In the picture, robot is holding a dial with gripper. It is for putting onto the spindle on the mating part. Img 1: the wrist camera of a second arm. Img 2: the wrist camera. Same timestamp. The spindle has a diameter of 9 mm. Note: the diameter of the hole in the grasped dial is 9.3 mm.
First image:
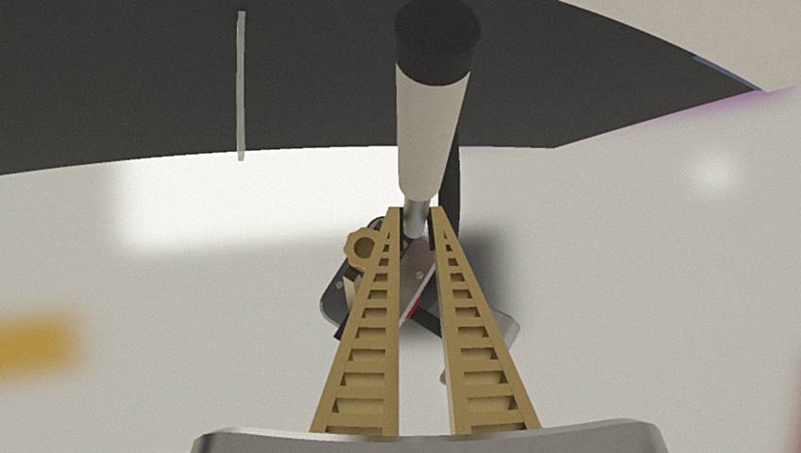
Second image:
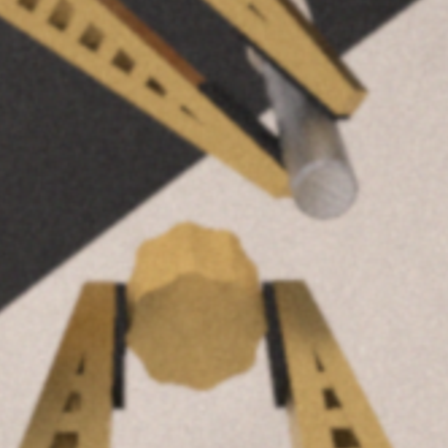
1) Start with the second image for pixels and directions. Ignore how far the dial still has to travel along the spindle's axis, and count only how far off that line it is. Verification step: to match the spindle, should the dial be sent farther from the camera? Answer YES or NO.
NO
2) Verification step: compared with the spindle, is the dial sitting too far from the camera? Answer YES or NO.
YES
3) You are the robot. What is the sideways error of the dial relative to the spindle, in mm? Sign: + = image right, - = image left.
-19.6 mm
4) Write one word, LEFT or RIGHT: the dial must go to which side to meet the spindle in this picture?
RIGHT
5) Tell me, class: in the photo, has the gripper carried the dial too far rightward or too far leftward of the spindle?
It has carried it too far leftward.
